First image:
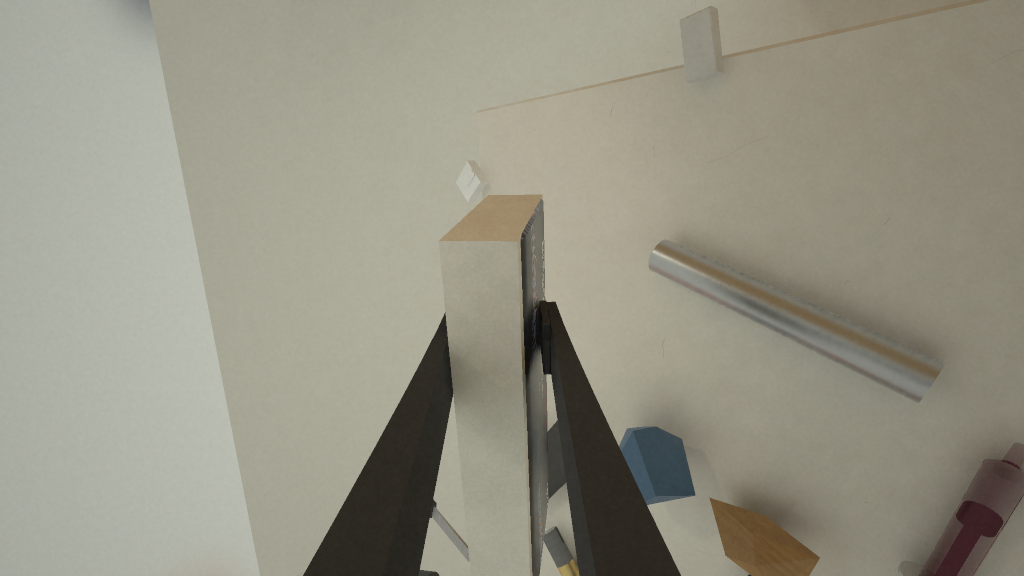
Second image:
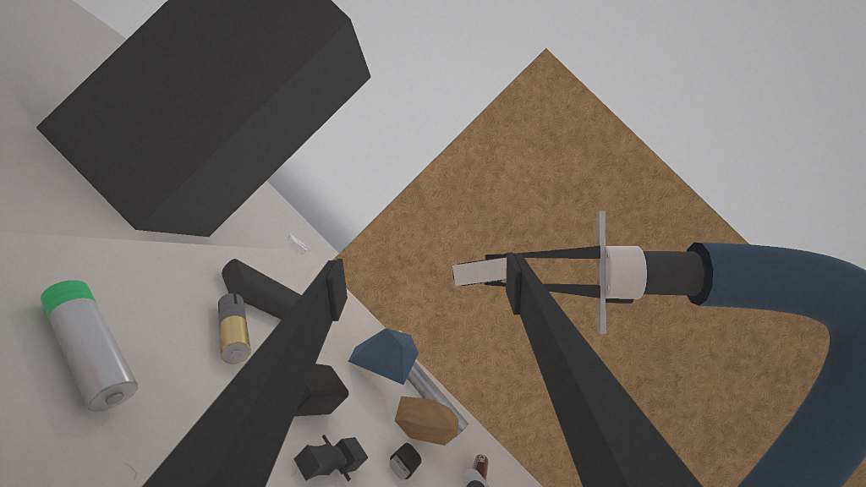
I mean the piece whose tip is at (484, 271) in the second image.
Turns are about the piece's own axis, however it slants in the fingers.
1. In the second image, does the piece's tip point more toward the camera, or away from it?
toward
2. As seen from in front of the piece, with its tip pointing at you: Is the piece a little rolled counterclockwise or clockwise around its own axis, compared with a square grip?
counterclockwise
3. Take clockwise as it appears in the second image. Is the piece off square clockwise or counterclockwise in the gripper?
counterclockwise
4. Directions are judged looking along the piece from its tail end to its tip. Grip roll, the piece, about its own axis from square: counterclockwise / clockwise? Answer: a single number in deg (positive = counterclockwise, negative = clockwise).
-9
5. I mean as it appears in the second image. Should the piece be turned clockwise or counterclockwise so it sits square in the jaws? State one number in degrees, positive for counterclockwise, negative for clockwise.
-9
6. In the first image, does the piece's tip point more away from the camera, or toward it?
away
